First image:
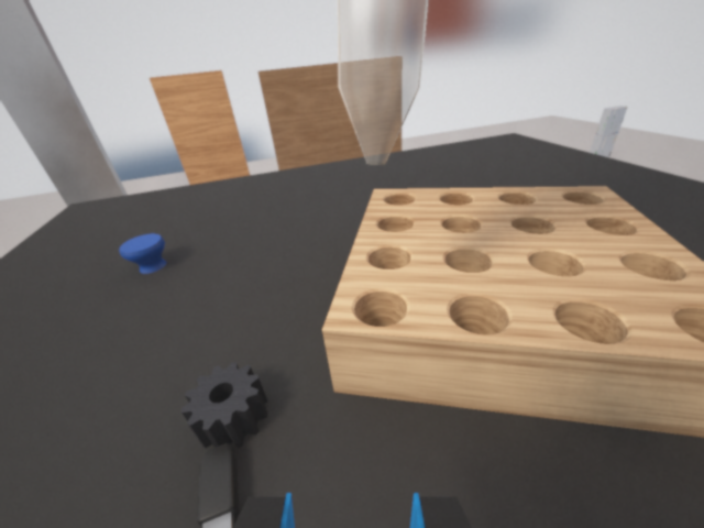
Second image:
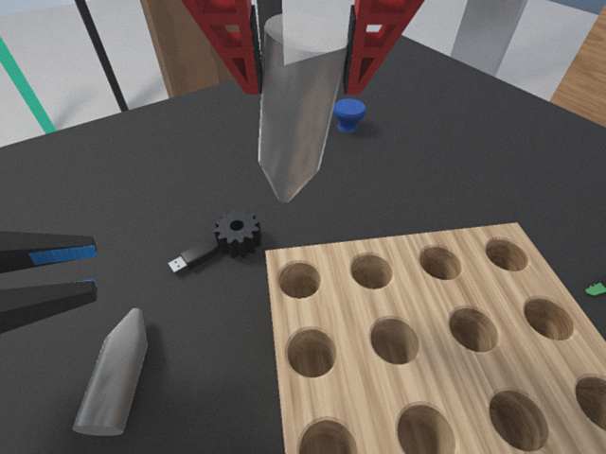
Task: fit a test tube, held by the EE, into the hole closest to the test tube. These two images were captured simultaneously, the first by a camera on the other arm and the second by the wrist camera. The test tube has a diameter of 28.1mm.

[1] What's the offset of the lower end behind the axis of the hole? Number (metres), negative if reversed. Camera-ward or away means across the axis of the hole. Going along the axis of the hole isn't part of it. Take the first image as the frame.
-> -0.009
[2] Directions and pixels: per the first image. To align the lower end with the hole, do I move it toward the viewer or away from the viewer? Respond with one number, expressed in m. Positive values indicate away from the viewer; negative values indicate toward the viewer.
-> 0.009
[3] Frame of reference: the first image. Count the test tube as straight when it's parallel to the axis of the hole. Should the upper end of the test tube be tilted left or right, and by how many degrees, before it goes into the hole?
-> Left, 4.8 degrees
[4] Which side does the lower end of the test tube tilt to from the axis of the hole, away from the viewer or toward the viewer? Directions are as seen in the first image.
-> Toward
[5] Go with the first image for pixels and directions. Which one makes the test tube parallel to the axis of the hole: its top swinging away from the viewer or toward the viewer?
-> Toward
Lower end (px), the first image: [376, 163]
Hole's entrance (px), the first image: [380, 305]
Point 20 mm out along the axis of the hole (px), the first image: [379, 276]
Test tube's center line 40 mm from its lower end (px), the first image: [380, 35]
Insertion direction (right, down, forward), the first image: [0.08, 0.82, 0.56]
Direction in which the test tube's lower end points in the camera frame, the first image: [0.00, 0.88, 0.47]
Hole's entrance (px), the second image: [299, 278]
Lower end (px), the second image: [284, 197]
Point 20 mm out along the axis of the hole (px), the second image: [299, 261]
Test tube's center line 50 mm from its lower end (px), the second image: [296, 111]
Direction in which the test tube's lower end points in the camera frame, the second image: [-0.14, 0.62, 0.77]
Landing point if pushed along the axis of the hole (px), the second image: [287, 282]
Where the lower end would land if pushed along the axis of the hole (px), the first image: [382, 316]
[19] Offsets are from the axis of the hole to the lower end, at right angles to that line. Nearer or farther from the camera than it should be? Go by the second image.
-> nearer
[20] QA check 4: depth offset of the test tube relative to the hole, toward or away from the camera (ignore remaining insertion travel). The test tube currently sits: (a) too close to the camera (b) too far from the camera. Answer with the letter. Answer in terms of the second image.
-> a
